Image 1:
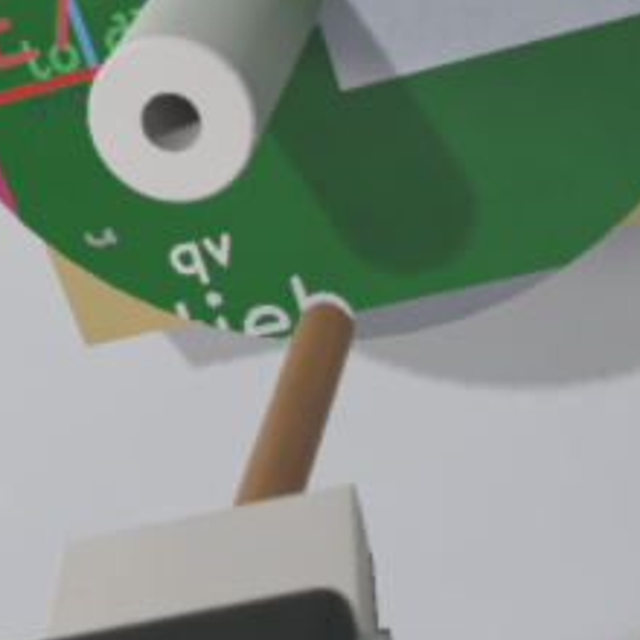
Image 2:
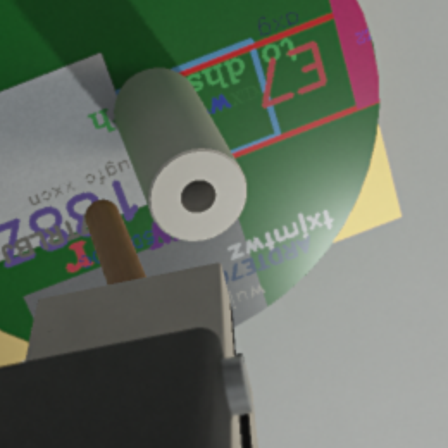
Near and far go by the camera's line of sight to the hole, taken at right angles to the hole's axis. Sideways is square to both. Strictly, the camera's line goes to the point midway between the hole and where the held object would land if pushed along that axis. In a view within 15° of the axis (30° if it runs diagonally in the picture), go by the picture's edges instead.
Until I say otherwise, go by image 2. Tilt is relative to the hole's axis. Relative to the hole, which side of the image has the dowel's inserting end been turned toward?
Left

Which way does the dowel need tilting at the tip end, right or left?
Right

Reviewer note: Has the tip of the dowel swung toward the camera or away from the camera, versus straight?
The tip has swung 2° away from the camera.

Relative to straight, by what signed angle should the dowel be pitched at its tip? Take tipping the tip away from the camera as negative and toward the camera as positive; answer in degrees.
+2°

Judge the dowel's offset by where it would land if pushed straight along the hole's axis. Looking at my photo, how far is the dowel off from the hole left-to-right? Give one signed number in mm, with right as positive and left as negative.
-15.5 mm

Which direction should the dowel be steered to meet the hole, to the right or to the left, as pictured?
It should be steered to the right.

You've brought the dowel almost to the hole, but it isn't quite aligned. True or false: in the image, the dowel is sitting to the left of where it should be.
True

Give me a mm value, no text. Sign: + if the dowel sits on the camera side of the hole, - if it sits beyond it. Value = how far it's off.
15.0

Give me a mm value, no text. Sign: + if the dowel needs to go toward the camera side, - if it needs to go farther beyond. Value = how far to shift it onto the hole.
-15.0
